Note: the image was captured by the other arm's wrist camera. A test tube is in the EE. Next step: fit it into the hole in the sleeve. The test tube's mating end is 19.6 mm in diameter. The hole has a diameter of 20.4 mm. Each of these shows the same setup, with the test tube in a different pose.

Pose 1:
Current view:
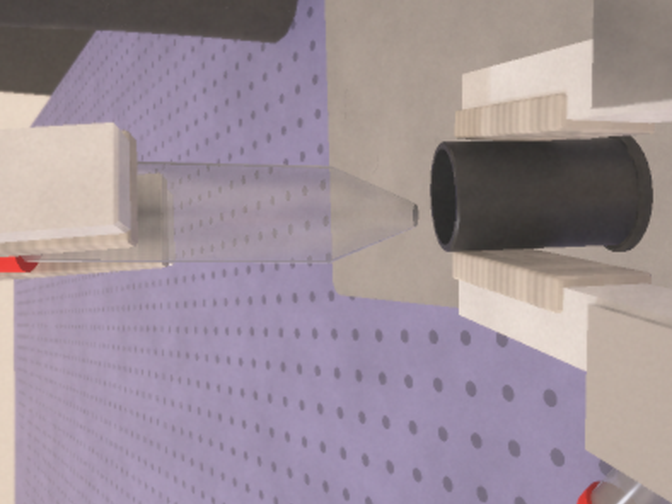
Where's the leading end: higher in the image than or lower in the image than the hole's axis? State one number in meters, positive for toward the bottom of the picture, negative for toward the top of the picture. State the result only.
0.0037
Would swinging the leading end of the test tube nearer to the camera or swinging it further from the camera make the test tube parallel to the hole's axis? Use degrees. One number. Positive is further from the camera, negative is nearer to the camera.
-2
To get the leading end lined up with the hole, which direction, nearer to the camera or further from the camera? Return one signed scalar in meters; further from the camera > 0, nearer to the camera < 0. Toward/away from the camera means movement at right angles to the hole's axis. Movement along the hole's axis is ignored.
0.0030
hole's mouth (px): (442, 196)

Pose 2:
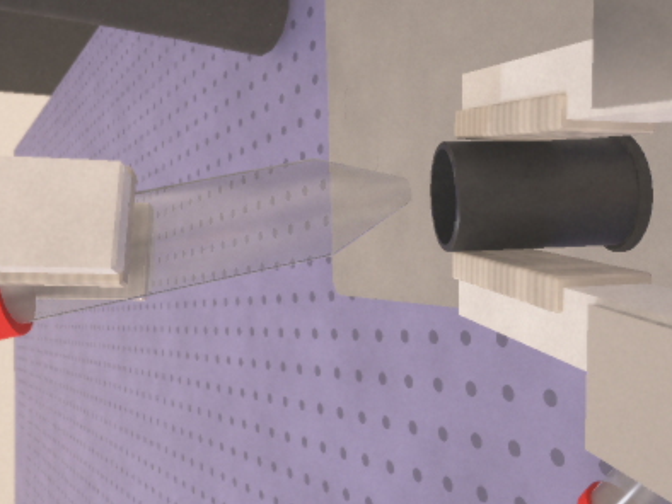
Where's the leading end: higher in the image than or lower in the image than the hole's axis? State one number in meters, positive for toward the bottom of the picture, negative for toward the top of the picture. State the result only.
-0.0017
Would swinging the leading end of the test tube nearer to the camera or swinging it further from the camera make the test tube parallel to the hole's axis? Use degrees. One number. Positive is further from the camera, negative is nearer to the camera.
-4
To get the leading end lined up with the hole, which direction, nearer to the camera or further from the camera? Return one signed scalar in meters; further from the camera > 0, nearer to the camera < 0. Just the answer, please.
0.0065
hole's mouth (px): (442, 196)
